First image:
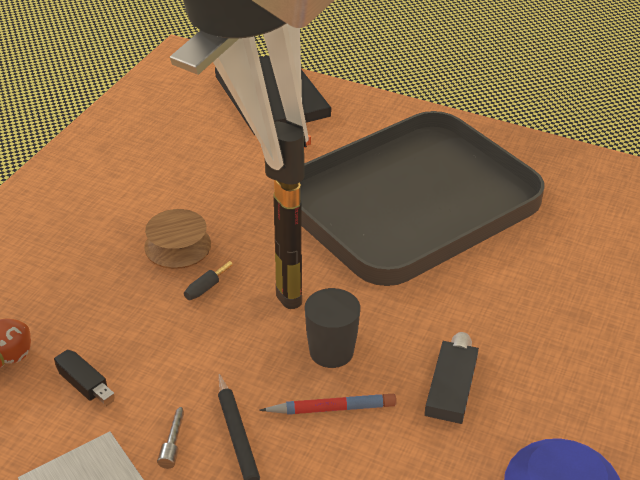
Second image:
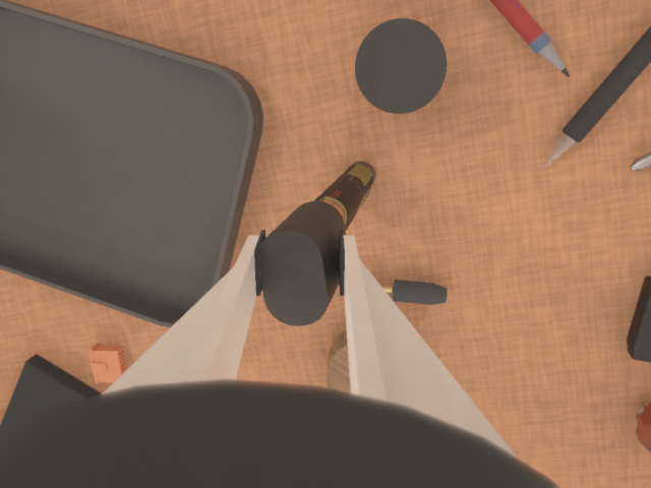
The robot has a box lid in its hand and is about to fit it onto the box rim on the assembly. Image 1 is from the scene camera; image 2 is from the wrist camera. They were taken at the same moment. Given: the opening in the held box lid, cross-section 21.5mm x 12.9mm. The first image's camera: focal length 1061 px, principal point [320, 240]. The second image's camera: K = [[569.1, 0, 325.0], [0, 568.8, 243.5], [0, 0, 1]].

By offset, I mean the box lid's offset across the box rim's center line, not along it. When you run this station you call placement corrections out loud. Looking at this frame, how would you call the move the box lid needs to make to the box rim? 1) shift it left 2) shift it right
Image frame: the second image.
1
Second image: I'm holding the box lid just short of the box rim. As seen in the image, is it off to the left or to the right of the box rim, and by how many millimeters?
To the right, 3.5 mm
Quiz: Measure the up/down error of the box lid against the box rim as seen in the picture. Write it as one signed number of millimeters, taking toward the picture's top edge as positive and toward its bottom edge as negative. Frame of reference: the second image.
+1.3 mm
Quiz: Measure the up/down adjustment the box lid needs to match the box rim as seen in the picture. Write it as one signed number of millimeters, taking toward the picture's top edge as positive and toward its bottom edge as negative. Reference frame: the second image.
-1.3 mm
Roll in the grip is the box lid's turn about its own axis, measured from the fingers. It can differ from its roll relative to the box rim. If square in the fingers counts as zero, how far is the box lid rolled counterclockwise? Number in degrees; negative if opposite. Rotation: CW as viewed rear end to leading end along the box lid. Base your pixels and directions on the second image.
8
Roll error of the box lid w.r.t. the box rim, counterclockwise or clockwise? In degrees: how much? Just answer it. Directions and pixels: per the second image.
30° counterclockwise
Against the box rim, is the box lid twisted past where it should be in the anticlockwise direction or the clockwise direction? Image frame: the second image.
anticlockwise
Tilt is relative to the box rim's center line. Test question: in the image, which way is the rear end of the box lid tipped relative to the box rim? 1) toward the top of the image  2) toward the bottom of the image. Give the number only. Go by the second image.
2
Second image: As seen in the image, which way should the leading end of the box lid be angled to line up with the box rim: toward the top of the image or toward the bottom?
bottom
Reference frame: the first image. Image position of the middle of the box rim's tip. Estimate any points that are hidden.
[287, 181]
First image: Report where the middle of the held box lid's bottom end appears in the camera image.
[284, 174]
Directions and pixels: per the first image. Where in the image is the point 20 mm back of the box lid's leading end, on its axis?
[284, 148]
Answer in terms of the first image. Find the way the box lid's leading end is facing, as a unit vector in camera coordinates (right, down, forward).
[0.01, 0.77, 0.64]
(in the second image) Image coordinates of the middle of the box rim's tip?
[313, 238]
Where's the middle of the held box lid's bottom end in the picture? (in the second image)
[319, 241]
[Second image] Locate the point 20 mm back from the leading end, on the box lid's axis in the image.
[303, 263]
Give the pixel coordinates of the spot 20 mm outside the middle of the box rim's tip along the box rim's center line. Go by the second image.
[299, 256]
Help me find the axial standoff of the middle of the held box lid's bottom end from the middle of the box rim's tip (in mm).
8.3
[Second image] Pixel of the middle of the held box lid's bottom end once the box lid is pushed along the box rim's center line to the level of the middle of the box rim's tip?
[324, 234]
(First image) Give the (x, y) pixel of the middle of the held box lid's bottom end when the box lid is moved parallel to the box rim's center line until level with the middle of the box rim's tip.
[285, 184]
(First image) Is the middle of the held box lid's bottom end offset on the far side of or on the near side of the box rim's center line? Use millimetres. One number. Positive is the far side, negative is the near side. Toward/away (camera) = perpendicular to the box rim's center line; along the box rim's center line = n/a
-3.6
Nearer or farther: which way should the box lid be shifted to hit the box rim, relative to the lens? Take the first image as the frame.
Farther
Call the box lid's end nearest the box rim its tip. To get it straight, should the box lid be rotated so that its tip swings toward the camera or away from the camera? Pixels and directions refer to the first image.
Away from the camera
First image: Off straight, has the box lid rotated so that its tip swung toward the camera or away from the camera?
Toward the camera
